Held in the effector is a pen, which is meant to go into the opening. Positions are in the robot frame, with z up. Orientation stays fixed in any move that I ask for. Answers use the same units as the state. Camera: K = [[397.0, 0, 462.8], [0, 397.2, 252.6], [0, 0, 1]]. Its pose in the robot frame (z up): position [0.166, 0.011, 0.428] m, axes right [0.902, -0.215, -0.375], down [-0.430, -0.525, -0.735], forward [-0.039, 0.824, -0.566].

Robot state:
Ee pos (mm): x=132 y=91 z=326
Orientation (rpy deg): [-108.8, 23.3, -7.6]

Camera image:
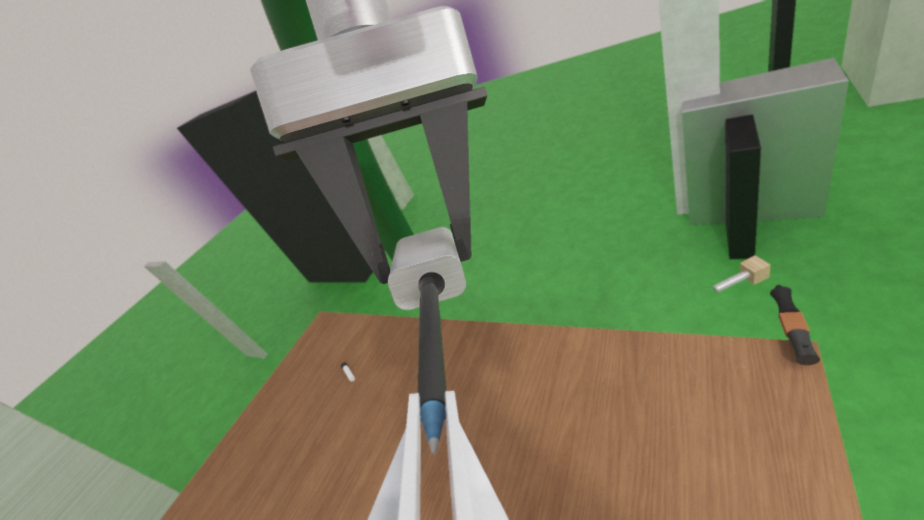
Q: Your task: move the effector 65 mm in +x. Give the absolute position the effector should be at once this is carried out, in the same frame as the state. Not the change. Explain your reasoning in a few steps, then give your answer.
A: Now at x=132 y=91 z=326
Move by x=65 y=0 z=0
x: 132 + 65 = 197
y: 91 + 0 = 91
z: 326 + 0 = 326
Answer: x=197 y=91 z=326
